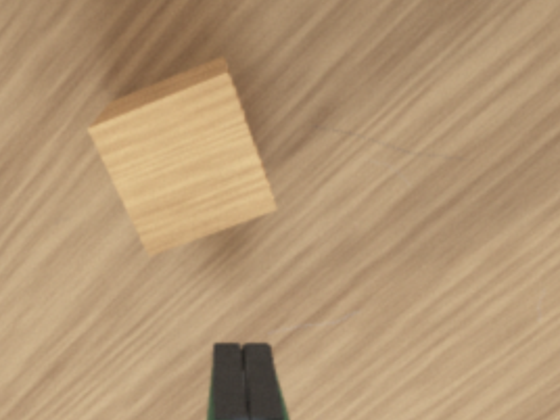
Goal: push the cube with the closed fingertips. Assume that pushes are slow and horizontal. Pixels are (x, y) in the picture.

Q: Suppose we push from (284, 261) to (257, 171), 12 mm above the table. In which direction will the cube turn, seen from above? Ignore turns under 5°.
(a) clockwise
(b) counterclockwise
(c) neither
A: b

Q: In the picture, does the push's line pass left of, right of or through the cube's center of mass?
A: Right of it

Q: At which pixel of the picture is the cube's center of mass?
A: (187, 152)
